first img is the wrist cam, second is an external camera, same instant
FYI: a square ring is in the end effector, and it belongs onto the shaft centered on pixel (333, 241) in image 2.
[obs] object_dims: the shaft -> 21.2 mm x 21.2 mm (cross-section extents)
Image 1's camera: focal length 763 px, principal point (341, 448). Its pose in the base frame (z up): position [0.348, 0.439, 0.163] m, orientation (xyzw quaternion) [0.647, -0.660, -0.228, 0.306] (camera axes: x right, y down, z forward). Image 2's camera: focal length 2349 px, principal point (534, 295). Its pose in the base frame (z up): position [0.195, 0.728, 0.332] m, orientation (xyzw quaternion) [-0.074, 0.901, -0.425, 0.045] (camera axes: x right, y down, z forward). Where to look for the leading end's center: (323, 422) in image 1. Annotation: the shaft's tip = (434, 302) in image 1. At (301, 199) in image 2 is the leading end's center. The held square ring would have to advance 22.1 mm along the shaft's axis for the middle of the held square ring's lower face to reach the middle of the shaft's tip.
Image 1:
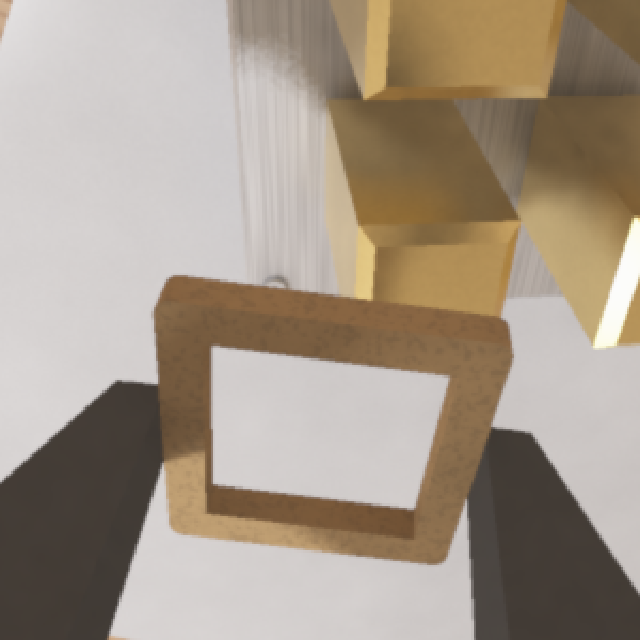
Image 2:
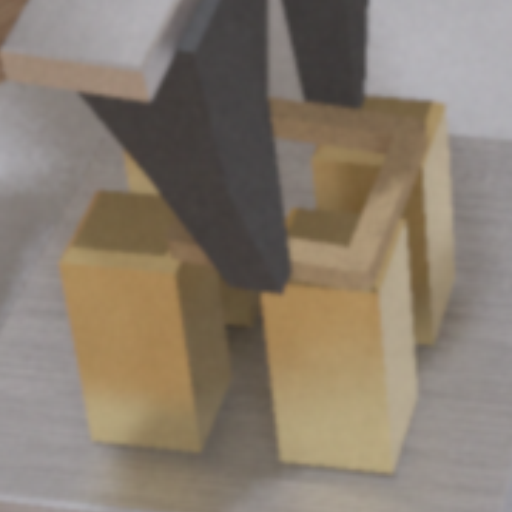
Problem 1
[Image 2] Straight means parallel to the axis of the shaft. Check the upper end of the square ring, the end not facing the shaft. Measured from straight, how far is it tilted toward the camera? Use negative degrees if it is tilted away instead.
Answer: 10°
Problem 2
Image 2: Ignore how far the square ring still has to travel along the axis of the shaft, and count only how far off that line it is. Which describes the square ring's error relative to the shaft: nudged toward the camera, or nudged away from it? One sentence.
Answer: It's nudged toward the camera.
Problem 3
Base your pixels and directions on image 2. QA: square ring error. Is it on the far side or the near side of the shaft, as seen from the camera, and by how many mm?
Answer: Near side, 17 mm
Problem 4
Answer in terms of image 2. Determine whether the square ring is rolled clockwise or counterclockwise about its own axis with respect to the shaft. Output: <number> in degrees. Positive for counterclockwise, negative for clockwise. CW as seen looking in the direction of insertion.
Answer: -5
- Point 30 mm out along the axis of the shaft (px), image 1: (489, 459)
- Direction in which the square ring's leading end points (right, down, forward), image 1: [0.07, -0.69, 0.72]
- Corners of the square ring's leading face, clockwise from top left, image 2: (237, 111), (431, 140), (371, 293), (167, 260)
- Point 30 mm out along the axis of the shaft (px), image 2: (320, 100)
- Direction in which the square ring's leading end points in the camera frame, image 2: [0.05, 0.65, 0.76]
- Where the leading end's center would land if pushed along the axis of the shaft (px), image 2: (312, 303)
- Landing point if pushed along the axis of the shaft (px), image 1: (308, 311)
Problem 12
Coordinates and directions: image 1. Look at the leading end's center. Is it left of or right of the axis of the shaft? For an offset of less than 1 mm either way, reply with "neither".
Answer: Left
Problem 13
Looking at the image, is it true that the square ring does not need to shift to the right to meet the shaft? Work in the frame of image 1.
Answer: No
